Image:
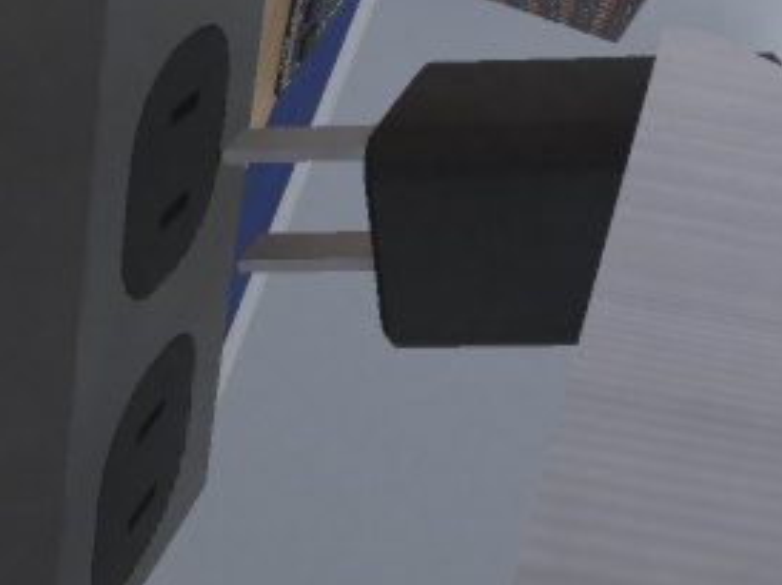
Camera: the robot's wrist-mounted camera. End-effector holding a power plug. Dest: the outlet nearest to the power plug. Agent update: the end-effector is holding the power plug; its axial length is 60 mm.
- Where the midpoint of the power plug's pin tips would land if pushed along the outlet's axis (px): (159, 183)
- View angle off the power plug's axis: 67°
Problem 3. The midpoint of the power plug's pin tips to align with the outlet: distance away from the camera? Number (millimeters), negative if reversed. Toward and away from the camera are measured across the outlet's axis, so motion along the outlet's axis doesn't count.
3.9
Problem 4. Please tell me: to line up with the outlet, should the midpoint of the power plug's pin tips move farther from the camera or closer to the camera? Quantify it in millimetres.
3.9 mm farther
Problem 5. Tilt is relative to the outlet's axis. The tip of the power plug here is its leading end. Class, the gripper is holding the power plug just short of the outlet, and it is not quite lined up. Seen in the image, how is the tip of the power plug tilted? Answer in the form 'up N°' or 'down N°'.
down 12°
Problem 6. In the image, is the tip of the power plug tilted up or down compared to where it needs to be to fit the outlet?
down
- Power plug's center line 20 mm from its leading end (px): (420, 195)
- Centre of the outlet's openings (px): (179, 159)
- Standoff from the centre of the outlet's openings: 8.9 mm
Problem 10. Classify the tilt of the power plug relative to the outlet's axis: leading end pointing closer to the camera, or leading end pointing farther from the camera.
Farther
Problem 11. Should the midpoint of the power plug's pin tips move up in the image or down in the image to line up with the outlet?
Up
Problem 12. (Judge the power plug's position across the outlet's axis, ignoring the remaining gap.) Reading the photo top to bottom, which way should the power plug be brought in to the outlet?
Toward the top
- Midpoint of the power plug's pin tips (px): (239, 199)
